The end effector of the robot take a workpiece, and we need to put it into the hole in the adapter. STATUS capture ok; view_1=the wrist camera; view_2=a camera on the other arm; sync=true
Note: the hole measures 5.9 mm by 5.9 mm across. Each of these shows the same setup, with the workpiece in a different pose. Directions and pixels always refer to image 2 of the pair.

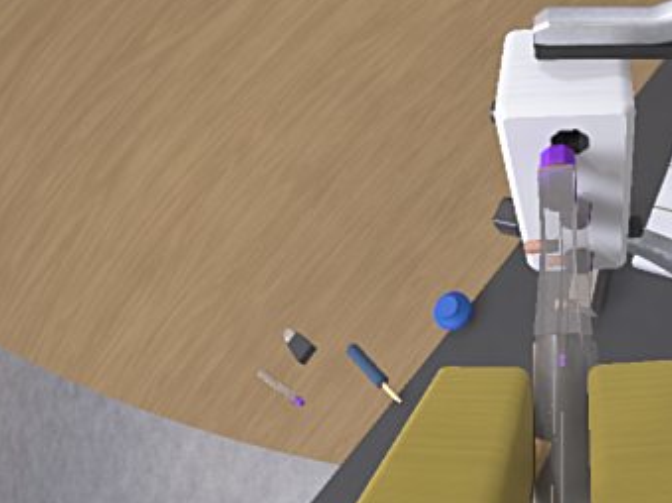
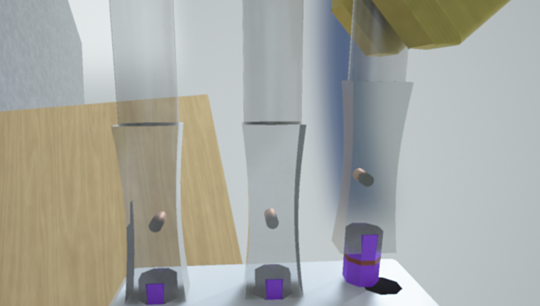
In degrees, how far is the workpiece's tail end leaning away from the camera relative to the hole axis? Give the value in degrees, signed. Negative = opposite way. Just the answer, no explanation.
-1
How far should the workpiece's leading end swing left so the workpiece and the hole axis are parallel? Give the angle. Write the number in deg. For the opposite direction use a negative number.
-2
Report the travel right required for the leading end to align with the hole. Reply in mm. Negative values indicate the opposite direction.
3.4
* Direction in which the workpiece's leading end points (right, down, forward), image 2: [-0.02, 0.98, 0.21]

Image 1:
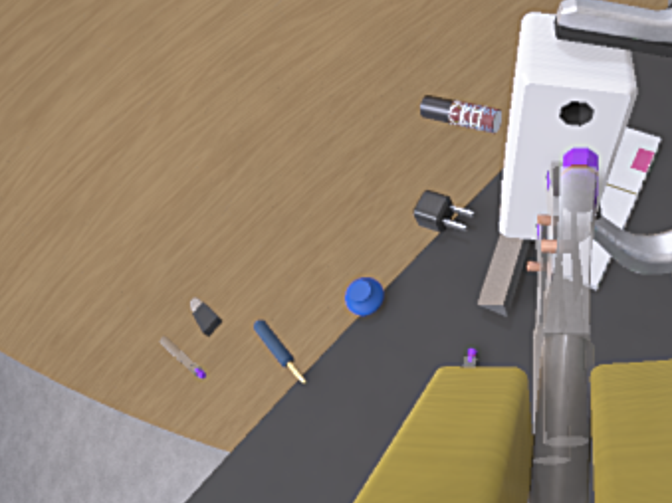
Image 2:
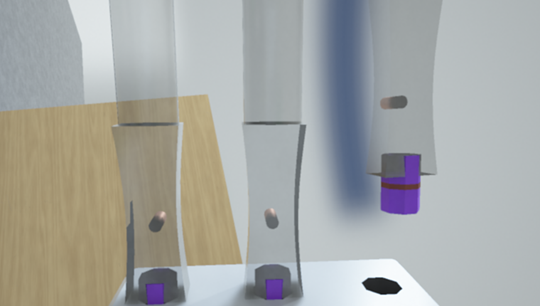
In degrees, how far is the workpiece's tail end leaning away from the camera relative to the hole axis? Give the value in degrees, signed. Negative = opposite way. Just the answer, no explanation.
4
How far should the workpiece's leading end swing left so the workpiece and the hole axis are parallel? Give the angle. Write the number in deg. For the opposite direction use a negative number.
2
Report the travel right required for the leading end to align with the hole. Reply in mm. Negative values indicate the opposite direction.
-2.0
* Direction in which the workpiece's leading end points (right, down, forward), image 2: [0.01, 0.99, 0.11]
